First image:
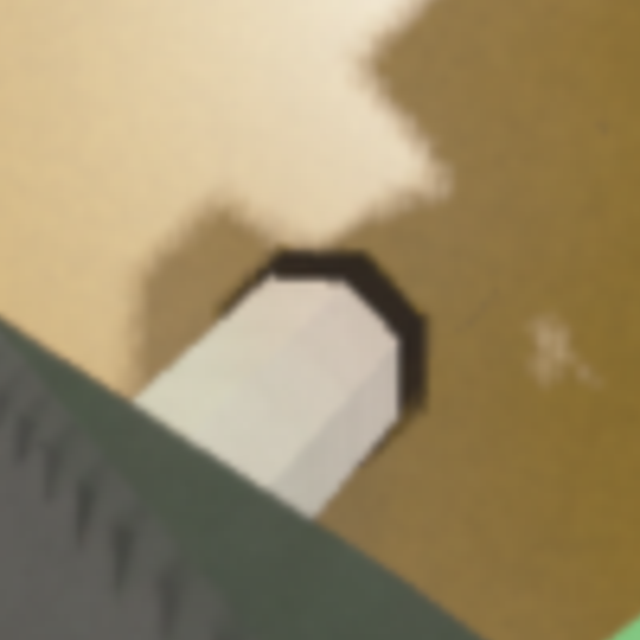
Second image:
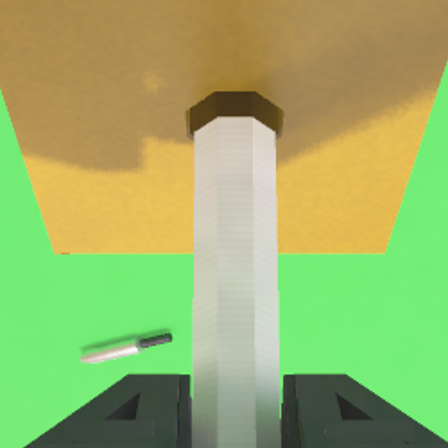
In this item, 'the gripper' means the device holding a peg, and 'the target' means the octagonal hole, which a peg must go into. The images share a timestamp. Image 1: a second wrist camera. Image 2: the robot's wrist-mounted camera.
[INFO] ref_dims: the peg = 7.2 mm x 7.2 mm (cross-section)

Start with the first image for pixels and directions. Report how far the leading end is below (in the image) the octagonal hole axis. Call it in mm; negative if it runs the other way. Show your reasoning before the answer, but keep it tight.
Leading end at (308, 369), octagonal hole at (319, 356)
Gap along the axis ≈ 1.6 mm
Pushed straight in, it lands at (320, 358)
Its miss has a component of 1.0 px down in the image
Scale that way ≈ 24.47 px/mm
Offset = 1.0 / 24.47 = 0.0 mm
Answer: 0.0
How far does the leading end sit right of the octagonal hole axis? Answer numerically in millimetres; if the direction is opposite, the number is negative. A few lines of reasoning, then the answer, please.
Leading end at (308, 369), octagonal hole at (319, 356)
Gap along the axis ≈ 1.6 mm
Pushed straight in, it lands at (320, 358)
Its miss has a component of 1.0 px right
Scale that way ≈ 24.85 px/mm
Offset = 1.0 / 24.85 = 0.0 mm
Answer: 0.0
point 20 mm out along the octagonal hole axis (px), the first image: (154, 528)
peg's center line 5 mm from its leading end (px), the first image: (271, 408)
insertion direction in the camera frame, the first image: [0.38, -0.39, 0.84]
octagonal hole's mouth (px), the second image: (234, 124)
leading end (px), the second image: (234, 139)
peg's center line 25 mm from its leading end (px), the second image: (235, 396)
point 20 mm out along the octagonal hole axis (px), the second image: (235, 324)
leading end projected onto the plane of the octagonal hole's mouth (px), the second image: (234, 123)
